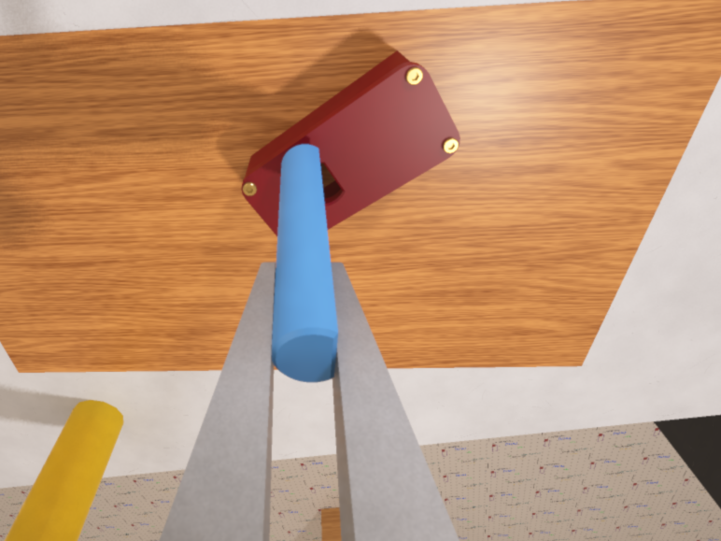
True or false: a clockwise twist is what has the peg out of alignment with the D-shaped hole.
True

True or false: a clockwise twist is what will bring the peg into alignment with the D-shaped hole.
False

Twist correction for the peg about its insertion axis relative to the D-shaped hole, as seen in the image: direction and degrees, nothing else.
counterclockwise 36°

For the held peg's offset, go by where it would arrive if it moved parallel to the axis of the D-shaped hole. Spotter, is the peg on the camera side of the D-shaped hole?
Yes

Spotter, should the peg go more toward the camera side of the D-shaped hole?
No

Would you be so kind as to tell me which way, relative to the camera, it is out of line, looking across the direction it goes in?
Toward the camera

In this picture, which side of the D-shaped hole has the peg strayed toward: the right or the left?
It has strayed toward the left.

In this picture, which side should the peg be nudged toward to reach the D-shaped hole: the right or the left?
It should be nudged toward the right.

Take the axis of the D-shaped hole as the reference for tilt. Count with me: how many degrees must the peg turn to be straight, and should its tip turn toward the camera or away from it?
4 degrees, away from the camera.
